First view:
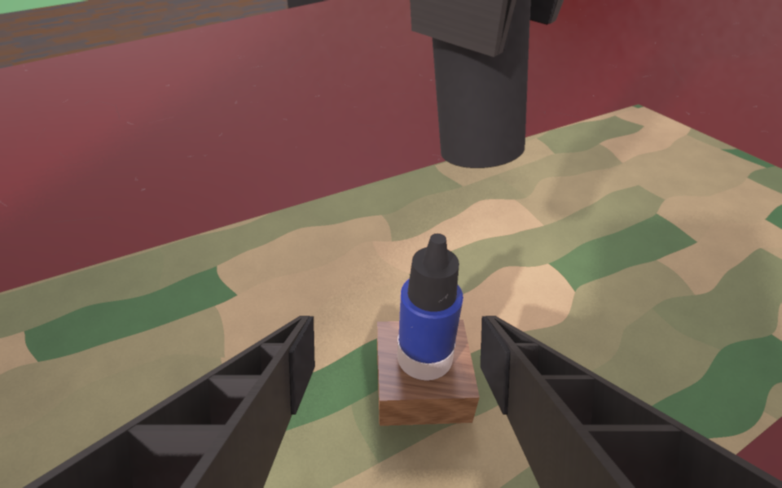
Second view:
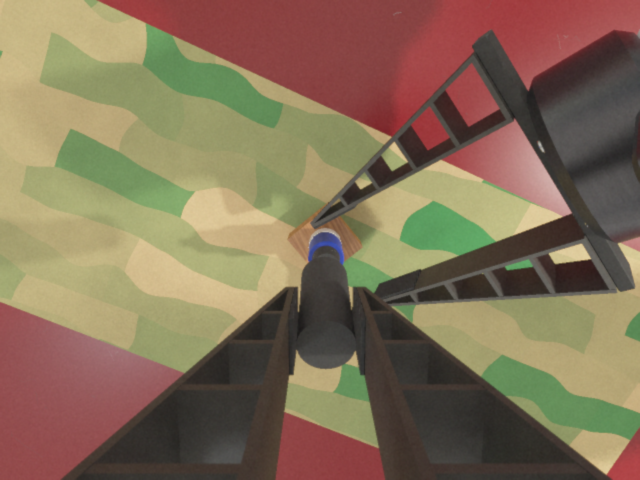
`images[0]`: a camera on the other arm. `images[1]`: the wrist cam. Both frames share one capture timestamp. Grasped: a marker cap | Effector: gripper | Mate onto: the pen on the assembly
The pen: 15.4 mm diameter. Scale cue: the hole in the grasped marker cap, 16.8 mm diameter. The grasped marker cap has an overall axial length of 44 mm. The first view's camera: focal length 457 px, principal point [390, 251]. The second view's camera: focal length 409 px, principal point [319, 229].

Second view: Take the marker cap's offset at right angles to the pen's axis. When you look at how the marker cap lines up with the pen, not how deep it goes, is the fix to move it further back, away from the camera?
Yes
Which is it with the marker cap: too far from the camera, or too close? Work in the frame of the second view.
Too close to the camera, 7.9 mm.
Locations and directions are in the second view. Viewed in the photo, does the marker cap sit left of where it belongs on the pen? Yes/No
Yes
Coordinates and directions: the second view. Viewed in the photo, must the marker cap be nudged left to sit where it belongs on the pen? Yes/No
No
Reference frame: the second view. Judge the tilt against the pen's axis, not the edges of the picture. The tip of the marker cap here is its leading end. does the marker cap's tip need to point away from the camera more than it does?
yes
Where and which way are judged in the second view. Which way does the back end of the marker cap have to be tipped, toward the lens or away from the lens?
Toward the lens
